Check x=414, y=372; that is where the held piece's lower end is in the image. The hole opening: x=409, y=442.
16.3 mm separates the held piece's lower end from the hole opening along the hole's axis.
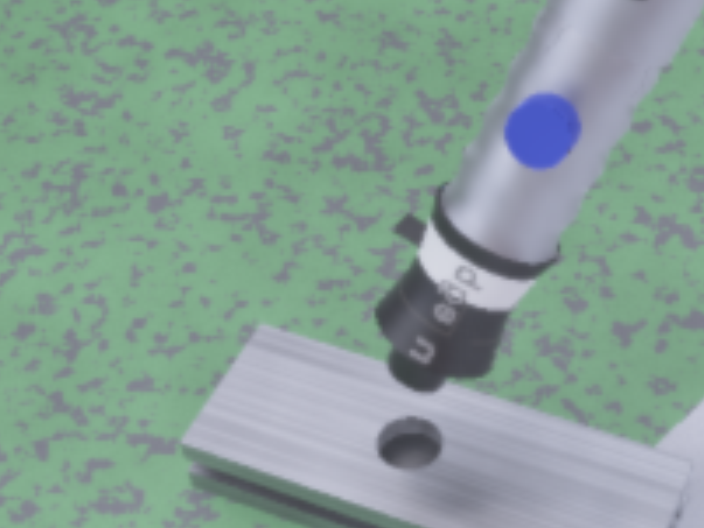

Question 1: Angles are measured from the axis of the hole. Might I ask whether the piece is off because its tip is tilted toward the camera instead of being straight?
Yes

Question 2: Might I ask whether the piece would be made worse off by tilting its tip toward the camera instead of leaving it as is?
Yes

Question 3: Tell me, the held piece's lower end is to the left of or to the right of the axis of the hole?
right

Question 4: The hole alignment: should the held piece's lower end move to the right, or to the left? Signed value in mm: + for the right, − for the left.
-1.5

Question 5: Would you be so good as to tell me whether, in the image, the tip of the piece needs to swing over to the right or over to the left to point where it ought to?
It needs to swing 28° over to the right.

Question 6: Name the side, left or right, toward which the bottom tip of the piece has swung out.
left

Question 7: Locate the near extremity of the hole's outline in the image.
x=411, y=470

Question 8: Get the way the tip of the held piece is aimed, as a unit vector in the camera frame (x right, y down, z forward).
[-0.42, 0.74, 0.52]

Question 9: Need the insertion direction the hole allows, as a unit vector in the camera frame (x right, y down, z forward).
[0.03, 0.65, 0.76]

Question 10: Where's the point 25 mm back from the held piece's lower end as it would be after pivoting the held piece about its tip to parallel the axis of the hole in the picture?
x=405, y=253

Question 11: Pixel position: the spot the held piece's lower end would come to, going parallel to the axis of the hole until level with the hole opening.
x=419, y=440

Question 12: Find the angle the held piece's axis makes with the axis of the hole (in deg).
30
